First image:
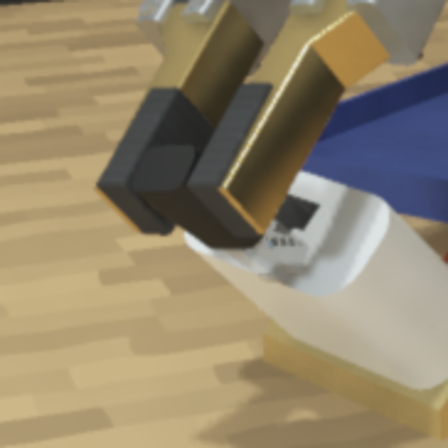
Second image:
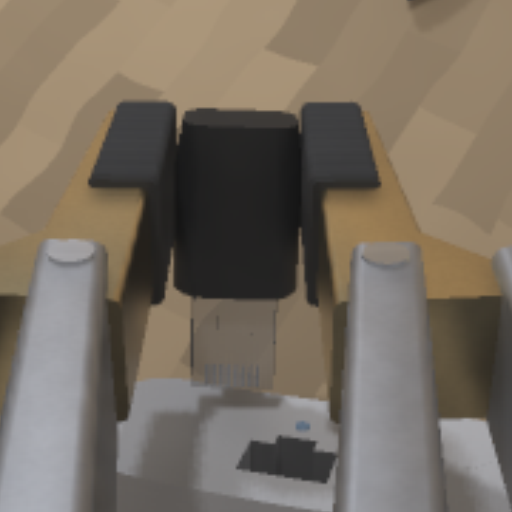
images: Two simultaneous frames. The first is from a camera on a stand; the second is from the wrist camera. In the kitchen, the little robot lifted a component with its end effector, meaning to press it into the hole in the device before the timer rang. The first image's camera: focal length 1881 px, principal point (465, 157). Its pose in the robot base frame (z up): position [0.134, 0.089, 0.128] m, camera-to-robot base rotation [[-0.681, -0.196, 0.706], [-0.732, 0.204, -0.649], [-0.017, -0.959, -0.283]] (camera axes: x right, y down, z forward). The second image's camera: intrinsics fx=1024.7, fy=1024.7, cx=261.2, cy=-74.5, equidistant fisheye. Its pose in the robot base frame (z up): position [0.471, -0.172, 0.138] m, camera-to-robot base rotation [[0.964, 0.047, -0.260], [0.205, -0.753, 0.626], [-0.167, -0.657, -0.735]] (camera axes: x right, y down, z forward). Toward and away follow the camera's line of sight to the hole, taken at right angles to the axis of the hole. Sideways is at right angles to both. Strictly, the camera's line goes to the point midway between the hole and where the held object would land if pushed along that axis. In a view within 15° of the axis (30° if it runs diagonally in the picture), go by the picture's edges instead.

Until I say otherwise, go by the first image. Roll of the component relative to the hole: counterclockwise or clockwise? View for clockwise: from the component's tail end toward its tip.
Counterclockwise
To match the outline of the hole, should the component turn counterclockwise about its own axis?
No
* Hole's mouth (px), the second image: (287, 461)
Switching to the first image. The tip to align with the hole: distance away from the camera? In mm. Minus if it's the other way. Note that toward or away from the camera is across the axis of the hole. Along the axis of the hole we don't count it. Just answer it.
14.1
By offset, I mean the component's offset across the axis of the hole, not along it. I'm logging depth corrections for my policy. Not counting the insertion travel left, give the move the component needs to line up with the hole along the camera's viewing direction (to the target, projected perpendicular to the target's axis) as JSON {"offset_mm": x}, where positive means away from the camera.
{"offset_mm": 14.1}
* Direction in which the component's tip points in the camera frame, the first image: [0.55, 0.50, 0.67]
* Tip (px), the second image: (232, 378)
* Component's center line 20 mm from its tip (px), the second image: (236, 251)
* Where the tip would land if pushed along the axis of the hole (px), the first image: (296, 270)
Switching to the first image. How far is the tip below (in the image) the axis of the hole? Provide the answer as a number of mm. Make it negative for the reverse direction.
9.0
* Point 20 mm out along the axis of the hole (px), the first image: (241, 160)
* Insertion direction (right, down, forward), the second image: [-0.02, 0.99, 0.11]
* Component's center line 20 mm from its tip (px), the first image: (224, 214)
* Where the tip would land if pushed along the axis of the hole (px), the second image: (231, 401)
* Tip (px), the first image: (285, 260)
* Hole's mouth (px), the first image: (295, 212)
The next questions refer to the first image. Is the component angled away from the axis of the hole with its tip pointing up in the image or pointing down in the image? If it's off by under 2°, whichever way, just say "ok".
Up
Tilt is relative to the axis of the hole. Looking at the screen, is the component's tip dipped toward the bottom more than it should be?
No
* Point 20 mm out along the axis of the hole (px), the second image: (291, 334)
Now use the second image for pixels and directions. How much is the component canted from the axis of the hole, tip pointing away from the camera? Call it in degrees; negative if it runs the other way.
-4
